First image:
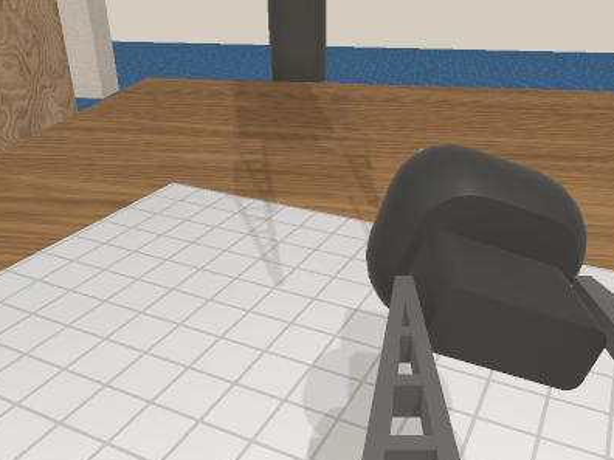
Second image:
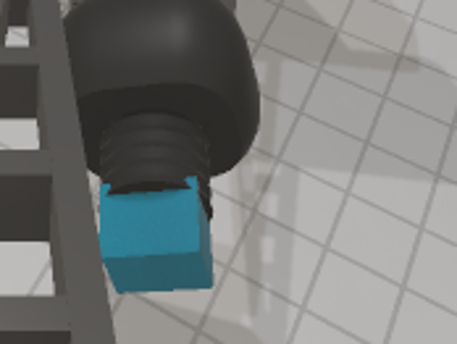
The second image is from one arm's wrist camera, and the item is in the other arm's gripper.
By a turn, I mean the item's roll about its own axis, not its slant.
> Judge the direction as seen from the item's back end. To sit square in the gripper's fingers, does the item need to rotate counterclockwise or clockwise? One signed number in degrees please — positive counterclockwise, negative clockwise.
+19
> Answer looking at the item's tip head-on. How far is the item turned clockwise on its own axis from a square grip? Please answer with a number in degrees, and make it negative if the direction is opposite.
-19
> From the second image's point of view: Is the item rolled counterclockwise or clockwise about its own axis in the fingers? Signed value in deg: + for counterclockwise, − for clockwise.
+19
